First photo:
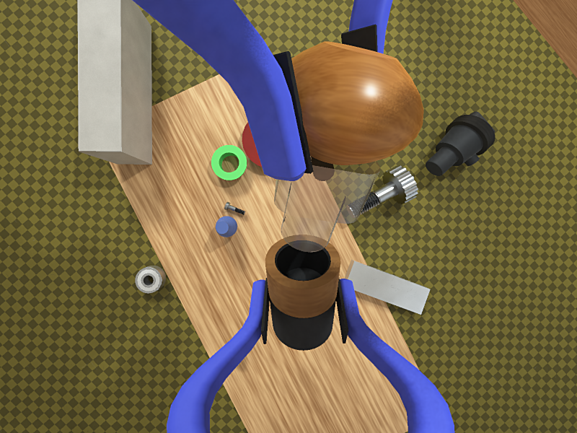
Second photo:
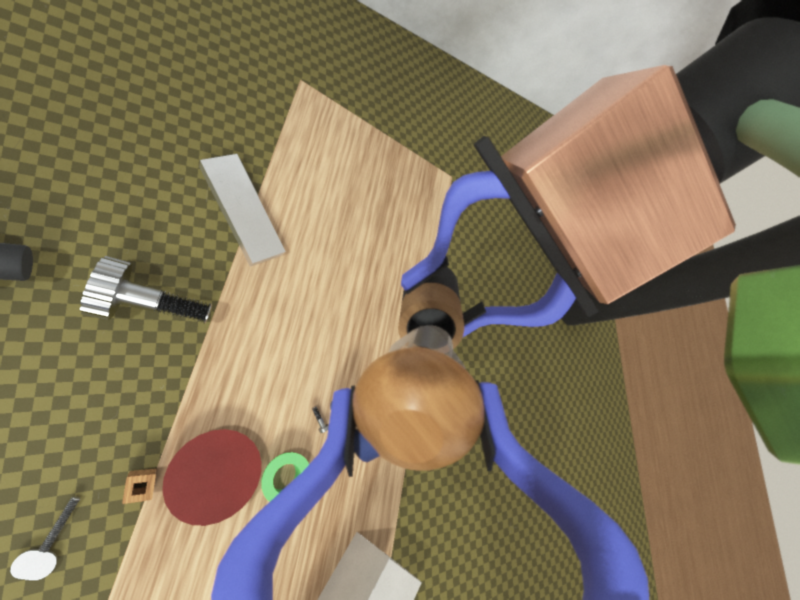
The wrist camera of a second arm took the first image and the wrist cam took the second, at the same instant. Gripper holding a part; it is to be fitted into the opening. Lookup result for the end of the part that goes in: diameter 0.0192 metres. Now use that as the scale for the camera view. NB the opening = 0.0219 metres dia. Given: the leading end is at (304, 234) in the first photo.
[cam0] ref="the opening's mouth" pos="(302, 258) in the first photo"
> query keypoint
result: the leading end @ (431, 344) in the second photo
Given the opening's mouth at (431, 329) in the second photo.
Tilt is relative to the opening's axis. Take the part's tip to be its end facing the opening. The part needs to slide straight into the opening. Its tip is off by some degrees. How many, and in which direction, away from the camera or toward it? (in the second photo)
11 degrees, away from the camera.
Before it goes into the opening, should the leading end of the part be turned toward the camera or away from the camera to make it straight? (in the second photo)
toward
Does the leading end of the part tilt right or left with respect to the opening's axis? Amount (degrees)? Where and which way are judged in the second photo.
5° right
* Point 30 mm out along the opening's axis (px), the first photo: (302, 197)
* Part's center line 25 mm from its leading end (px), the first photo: (321, 179)
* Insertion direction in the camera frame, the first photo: [0.03, 0.81, 0.59]
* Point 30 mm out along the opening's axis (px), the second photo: (431, 371)
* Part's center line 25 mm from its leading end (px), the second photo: (424, 373)
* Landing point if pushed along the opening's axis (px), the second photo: (431, 327)
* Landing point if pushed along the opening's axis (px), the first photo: (304, 259)
